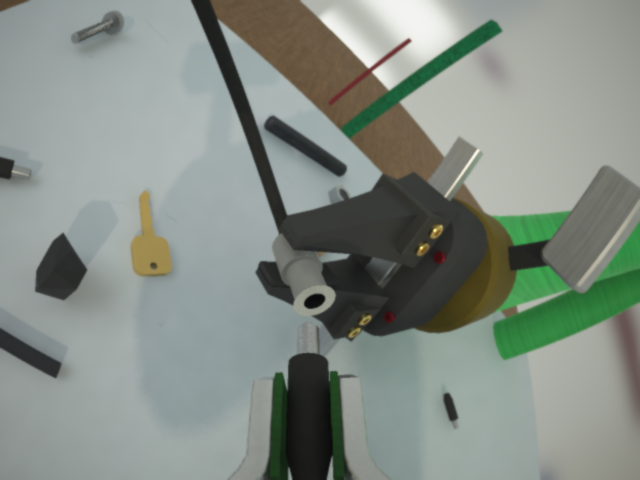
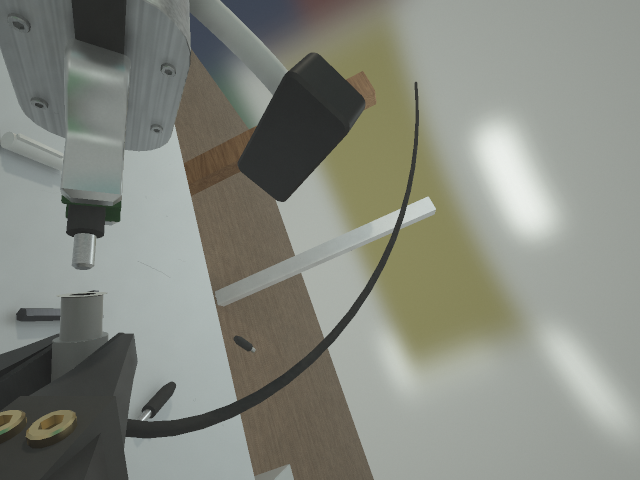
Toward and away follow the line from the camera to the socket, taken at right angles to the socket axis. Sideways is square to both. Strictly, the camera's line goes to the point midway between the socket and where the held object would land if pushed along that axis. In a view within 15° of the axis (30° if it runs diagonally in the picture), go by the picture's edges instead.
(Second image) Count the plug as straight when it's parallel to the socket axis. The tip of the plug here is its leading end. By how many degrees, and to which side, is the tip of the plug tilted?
2.2° to the left
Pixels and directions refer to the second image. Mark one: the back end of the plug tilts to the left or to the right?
right
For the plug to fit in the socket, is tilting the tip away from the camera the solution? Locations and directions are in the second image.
Yes
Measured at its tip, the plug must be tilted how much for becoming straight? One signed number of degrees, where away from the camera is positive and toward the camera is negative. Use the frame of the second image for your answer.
+16.9°
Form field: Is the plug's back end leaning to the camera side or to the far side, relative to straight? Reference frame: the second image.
The back end leans 16.9° to the far side.
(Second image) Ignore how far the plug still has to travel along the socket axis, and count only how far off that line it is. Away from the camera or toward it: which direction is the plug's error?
Away from the camera.
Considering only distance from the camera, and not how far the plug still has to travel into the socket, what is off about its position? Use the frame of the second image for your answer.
It is too far from the camera
